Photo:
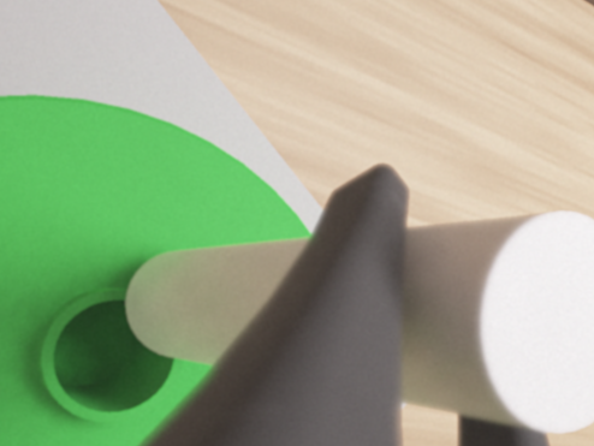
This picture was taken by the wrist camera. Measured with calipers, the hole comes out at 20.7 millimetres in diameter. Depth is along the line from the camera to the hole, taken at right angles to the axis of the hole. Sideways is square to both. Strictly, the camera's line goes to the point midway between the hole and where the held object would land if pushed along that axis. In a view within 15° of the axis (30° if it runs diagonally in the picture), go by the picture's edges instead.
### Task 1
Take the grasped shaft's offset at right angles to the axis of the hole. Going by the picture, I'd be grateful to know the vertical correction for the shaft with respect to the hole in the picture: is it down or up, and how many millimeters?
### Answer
Down, 13.4 mm

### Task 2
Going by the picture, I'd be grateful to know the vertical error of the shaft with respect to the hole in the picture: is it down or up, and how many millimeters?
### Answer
Up, 13.4 mm

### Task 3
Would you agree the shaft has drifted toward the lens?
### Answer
No

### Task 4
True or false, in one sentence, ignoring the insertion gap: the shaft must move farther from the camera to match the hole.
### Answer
False, it must not move farther from the camera.

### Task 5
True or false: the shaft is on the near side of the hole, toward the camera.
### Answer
False

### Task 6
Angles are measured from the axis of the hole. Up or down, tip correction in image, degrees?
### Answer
Up 5°

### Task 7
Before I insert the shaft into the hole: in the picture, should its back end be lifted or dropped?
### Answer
Dropped
